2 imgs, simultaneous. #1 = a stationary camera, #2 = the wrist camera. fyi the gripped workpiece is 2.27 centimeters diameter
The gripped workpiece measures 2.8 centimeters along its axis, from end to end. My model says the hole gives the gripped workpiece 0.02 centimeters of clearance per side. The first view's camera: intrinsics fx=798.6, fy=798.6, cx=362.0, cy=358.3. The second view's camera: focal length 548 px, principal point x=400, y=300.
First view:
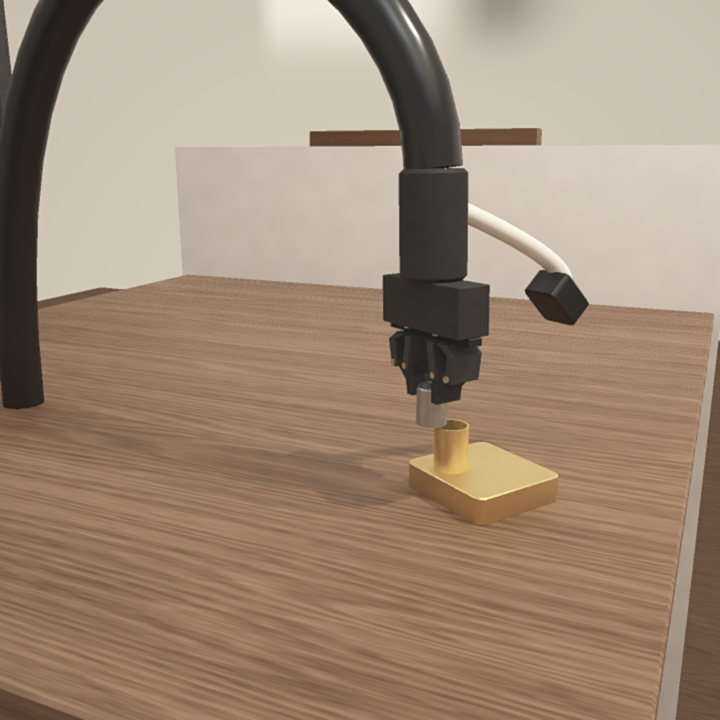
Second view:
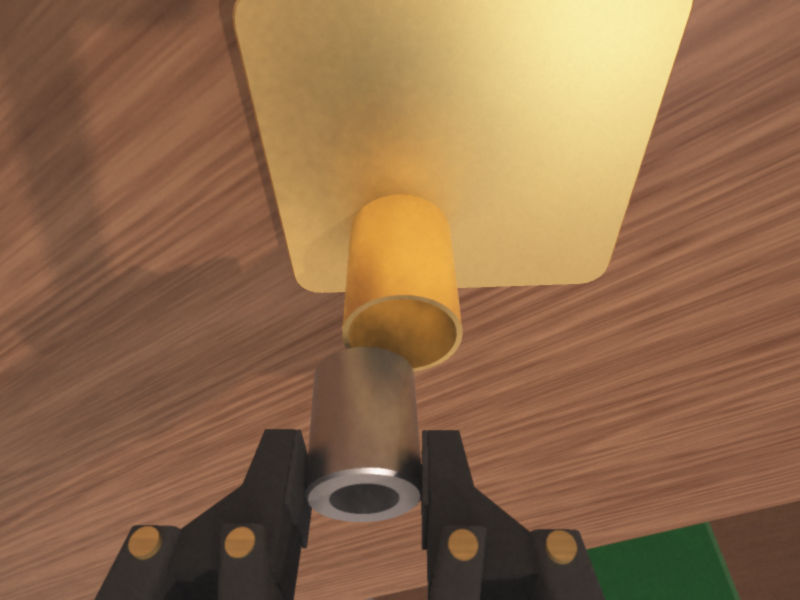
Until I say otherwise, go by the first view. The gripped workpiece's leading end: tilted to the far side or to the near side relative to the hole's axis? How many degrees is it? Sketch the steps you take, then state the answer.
If it were straight, the gripped workpiece would be seen about 71° from end-on
It's seen about 69° from end-on
Its back end leans 71 - 69 = 2° to the near side, so its leading end points to the far side
Final answer: 2 degrees to the far side
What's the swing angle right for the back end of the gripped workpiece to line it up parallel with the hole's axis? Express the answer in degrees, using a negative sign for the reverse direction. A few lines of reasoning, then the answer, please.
Leading end at x=430, y=422
10 mm back along its center line: x=431, y=409
If it were straight, that would be at x=431, y=409
The difference has a component of 0.3 px right
At about 1.37 px/mm, that's 0.3 / 1.37 = 0.2 mm
Its back end leans asin(0.2 / 10) = 1° that way, so its leading end points left
Final answer: -1
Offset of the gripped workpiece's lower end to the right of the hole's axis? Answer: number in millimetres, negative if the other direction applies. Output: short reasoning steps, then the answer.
Leading end at x=430, y=422, hole at x=451, y=425
Gap along the axis ≈ 1.8 mm
Pushed straight in, it lands at x=430, y=424
Its miss has a component of 20.6 px left
Scale that way ≈ 1.36 px/mm
Offset = 20.6 / 1.36 = 15.1 mm
Final answer: -15.1
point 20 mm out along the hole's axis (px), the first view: x=452, y=399
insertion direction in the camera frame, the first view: [0.00, 0.97, 0.26]
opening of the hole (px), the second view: x=402, y=336
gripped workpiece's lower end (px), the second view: x=364, y=378
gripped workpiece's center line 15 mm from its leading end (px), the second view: x=364, y=437
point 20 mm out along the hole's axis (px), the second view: x=404, y=418
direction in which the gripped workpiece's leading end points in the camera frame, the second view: [-0.05, -0.72, 0.69]
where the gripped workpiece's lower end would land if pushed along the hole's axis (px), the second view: x=364, y=372
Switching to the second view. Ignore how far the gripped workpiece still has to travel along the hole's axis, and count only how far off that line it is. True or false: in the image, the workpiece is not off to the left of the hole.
False
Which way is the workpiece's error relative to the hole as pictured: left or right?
Left
